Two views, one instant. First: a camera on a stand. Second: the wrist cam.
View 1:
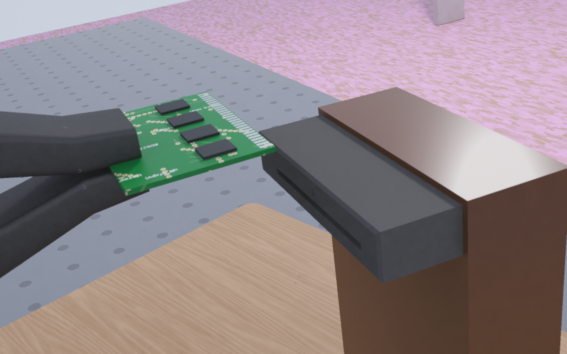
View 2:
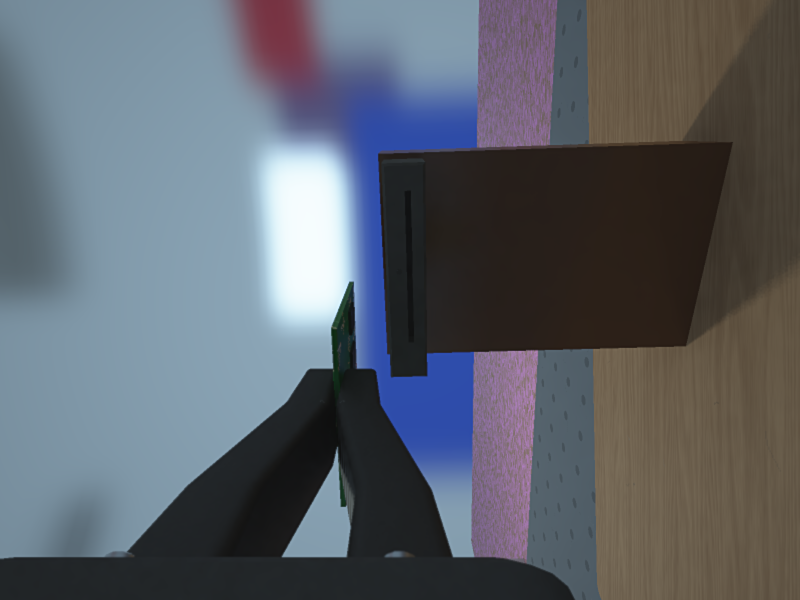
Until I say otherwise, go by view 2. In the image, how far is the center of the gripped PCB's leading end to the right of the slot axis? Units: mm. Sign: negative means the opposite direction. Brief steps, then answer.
Leading end at (354, 356), slot at (409, 271)
Gap along the axis ≈ 10.7 mm
Pushed straight in, it lands at (357, 343)
Its miss has a component of 45.0 px to the left
Scale that way ≈ 2.6 px/mm
Offset = 45.0 / 2.6 = 17.3 mm
So: -17.3

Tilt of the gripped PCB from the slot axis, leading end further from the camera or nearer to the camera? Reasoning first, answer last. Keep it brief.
If it were straight, the gripped PCB would be seen about 29° from end-on
It's seen about 27° from end-on
Its back end leans 29 - 27 = 2° nearer to the camera, so its leading end points further from the camera
So: Further

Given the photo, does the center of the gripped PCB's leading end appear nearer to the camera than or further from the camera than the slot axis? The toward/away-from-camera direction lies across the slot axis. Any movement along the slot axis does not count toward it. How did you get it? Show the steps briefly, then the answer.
View 2: leading end at (354, 356), slot at (409, 271)
View 1: leading end at (237, 118), slot at (314, 204)
Let g be the gap along the axis, d the offset away from view 2's camera, and s the offset to the right in view 2
s ≈ -17.3 mm
In view 2 it looks 30.0 mm out along the axis: 0.3 g + 0.94 d + 0.17 s = 30.0
In view 1 it looks 15.0 mm out along the axis: 0.94 g + 0.26 d + 0.2 s = 15.0
Solving: g = 10.9 mm, d = 31.6 mm
So: Further

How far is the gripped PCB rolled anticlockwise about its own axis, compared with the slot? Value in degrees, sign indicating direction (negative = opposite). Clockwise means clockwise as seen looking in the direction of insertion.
-2

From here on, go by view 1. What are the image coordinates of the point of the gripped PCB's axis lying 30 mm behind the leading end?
(146, 143)

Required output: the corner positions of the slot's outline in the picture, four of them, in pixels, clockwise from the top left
(277, 167), (360, 243), (361, 250), (277, 173)

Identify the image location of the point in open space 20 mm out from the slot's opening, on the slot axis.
(251, 223)

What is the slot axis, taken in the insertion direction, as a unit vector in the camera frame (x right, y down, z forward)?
[0.92, -0.26, 0.30]

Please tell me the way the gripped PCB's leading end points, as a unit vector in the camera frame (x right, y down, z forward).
[0.90, -0.28, 0.33]

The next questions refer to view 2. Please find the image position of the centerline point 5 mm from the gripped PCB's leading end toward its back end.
(353, 362)

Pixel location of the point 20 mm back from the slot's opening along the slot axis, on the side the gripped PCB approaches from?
(410, 289)

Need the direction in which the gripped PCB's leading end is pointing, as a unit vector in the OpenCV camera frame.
[0.00, -0.32, 0.95]

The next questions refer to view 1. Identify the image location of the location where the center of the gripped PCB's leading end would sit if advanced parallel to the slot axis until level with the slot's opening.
(269, 110)

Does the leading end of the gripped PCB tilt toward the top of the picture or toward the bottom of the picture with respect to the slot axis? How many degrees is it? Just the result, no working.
Up, 1 degree

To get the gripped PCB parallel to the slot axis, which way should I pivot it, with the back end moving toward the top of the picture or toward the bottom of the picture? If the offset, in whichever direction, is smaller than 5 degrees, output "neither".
neither
